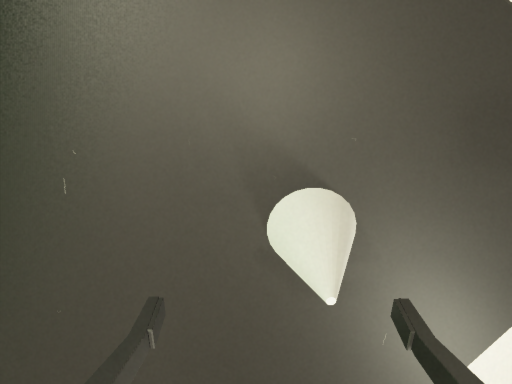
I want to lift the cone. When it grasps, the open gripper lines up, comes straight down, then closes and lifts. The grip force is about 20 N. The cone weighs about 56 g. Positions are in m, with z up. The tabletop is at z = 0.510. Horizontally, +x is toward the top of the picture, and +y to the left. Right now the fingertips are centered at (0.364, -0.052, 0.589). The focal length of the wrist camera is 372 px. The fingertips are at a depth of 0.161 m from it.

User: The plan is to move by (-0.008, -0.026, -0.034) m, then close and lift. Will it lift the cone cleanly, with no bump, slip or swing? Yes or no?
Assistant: Yes

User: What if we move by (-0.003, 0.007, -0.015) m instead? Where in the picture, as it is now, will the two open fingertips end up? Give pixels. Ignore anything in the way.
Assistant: (157, 289) and (365, 291)

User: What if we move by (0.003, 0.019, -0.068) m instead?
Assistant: (157, 224) and (322, 225)

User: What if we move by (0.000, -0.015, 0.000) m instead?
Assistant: (198, 305) and (425, 307)

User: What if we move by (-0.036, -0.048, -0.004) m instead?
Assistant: (273, 359) and (477, 360)
